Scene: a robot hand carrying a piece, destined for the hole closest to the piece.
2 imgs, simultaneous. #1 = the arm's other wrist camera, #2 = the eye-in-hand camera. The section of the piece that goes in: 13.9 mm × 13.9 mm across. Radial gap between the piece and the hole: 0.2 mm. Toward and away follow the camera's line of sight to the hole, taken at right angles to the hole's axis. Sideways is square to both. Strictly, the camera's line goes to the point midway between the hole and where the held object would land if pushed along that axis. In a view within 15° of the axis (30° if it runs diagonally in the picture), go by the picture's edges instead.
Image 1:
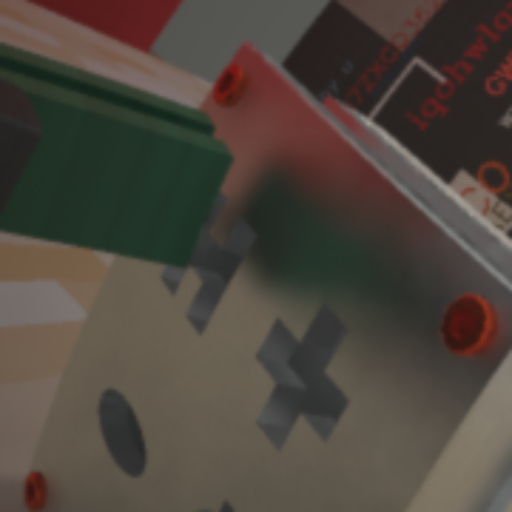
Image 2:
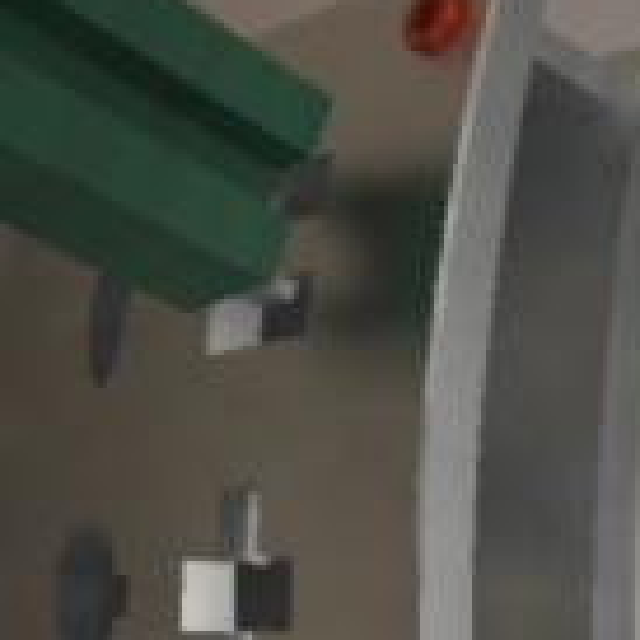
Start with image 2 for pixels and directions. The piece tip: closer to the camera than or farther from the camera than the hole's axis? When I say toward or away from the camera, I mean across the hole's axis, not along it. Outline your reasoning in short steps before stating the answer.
Image 2: tip at [261, 209], hole at [266, 254]
Image 1: tip at [197, 188], hole at [205, 256]
Let g be the gap along the axis, d the offset away from image 2's camera, and s the offset downward in image 2
s ≈ -2.9 mm
In image 2 it looks 1.5 mm out along the axis: 0.83 g + 0.56 d + 0.01 s = 1.5
In image 1 it looks -7.0 mm across the axis (down is positive): 0.78 d + 0.63 s = -7.0
Solving: g = 6.3 mm, d = -6.6 mm
Final answer: Closer
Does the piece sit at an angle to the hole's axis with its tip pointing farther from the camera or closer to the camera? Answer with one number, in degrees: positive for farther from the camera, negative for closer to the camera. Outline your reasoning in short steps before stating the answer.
If it were straight, the piece would be seen about 57° from end-on
It's seen about 68° from end-on
Its back end leans 68 - 57 = 11° farther from the camera, so its tip points closer to the camera
Final answer: -11
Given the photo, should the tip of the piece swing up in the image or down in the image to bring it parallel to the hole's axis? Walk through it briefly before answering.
Tip at [261, 209]
20 mm back along its center line: [49, 88]
If it were straight, that would be at [49, 128]
The difference has a component of 38.5 px up in the image
At about 16.54 px/mm, that's 38.5 / 16.54 = 2.3 mm
Its back end leans asin(2.3 / 20) = 7° that way, so its tip points down in the image
Final answer: Up
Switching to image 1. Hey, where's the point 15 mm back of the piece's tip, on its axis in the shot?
[90, 158]
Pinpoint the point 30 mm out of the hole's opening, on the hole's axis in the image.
[12, 193]
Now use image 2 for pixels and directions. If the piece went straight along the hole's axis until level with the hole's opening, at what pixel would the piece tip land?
[320, 232]
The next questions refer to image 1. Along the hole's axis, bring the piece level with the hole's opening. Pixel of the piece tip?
[232, 203]
